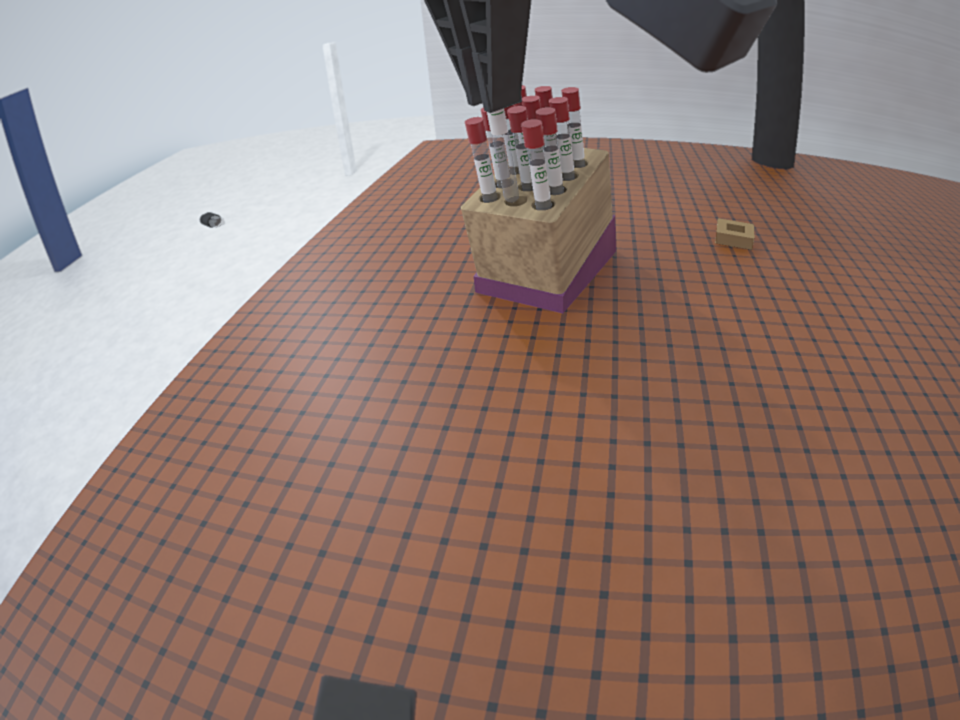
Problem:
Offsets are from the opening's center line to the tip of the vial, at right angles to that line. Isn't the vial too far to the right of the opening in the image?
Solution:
No
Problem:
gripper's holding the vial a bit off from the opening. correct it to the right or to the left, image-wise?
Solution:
to the right
